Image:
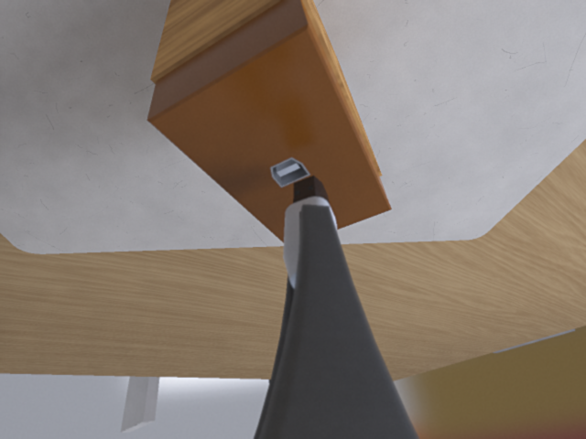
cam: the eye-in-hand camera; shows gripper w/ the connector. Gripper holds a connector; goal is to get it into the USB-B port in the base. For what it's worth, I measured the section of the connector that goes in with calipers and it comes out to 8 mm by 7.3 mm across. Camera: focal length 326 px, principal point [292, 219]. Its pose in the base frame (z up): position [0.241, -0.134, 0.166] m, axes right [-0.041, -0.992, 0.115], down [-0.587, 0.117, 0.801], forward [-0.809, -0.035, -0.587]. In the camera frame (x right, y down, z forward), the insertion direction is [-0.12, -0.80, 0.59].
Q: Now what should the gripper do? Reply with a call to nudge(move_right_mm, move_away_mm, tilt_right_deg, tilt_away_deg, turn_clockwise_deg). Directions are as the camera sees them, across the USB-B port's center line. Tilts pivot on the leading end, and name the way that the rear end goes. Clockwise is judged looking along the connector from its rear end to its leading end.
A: nudge(-4.7, 2.0, 5, 18, -4)
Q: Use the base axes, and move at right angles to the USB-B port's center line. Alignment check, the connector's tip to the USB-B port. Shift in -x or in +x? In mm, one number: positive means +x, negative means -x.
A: -2.4
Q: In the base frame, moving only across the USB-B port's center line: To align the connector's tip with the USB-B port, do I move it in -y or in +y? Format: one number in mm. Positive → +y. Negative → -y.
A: 4.5
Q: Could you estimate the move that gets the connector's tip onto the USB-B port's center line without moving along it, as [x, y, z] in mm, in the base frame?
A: [-2.4, 4.5, 0.0]
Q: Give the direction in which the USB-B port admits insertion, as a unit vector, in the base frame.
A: [0.00, 0.00, -1.00]
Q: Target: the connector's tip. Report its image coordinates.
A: [308, 189]
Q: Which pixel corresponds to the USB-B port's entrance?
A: [288, 172]
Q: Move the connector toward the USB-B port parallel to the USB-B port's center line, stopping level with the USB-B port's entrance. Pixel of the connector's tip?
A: [303, 164]
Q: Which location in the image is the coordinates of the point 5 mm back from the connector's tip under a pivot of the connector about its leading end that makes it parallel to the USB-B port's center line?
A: [311, 204]
